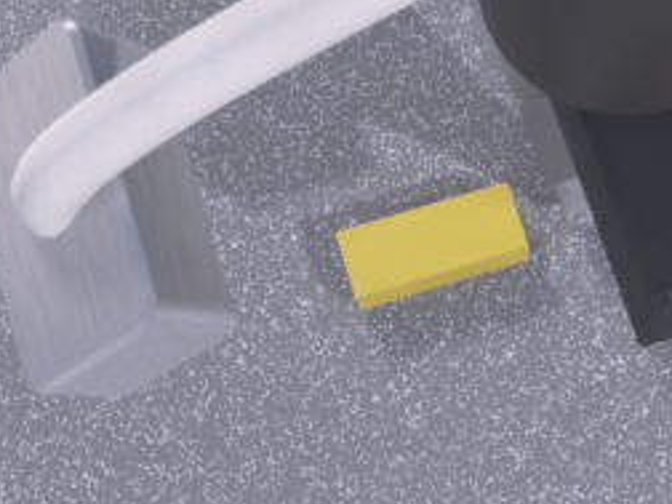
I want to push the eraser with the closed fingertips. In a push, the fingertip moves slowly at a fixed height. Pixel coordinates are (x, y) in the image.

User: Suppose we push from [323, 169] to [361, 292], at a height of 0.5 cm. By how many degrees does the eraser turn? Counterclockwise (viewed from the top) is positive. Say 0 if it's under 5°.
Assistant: 35
